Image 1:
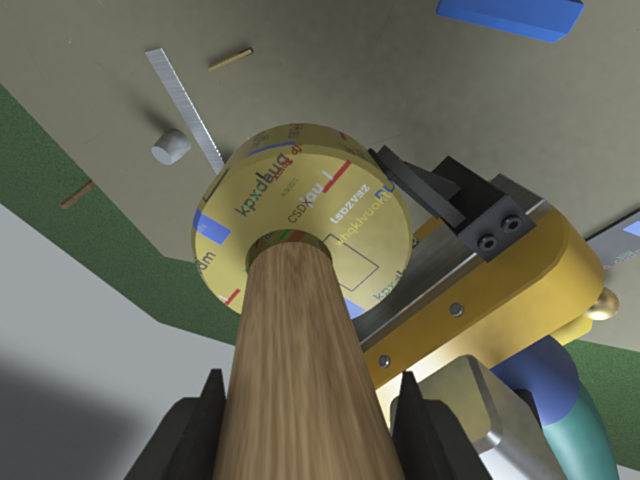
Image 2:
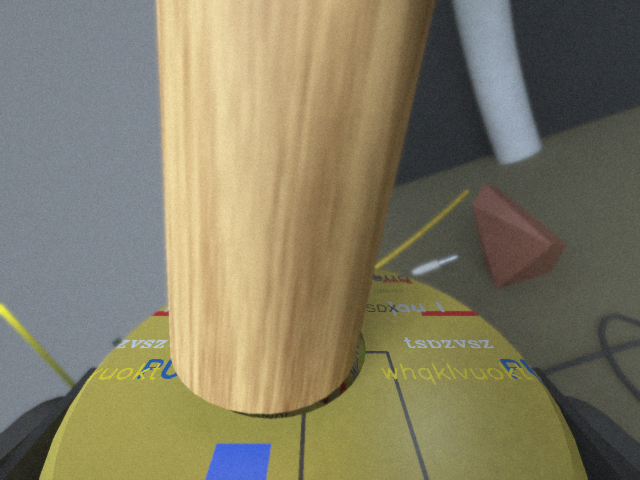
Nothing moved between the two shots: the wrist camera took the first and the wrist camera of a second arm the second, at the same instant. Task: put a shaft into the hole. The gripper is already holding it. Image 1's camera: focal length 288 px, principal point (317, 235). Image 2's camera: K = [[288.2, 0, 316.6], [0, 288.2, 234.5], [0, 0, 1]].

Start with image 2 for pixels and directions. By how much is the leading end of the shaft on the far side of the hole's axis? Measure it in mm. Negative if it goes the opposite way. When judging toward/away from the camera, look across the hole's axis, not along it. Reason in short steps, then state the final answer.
Image 2: tip at (268, 333), hole at (282, 341)
Image 1: tip at (292, 281), hole at (289, 266)
Let g be the gap along the axis, d the offset away from image 2's camera, and s the offset to the right in image 2
s ≈ -2.2 mm
In image 2 it looks 1.4 mm out along the axis: 0.76 g + 0.65 d + 0.02 s = 1.4
In image 1 it looks 1.0 mm across the axis (right is positive): -0.91 d + 0.41 s = 1.0
Solving: g = 3.7 mm, d = -2.1 mm
=> -2.1

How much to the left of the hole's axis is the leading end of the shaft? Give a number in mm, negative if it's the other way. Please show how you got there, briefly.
Tip at (268, 333), hole at (282, 341)
Gap along the axis ≈ 3.7 mm
Pushed straight in, it lands at (269, 351)
Its miss has a component of 13.6 px left
Scale that way ≈ 6.17 px/mm
Offset = 13.6 / 6.17 = 2.2 mm
=> 2.2

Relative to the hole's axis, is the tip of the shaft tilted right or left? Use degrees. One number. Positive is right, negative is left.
-8
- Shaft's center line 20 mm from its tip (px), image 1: (295, 326)
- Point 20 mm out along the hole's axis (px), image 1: (287, 314)
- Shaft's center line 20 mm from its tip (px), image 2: (280, 209)
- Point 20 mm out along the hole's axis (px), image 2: (277, 229)
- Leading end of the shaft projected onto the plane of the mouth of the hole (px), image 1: (292, 273)

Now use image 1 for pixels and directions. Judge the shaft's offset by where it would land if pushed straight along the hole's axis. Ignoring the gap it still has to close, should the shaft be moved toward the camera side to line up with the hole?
Yes

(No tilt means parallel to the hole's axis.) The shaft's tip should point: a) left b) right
b

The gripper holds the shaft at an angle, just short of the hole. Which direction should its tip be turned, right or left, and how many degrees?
Right, 4 degrees
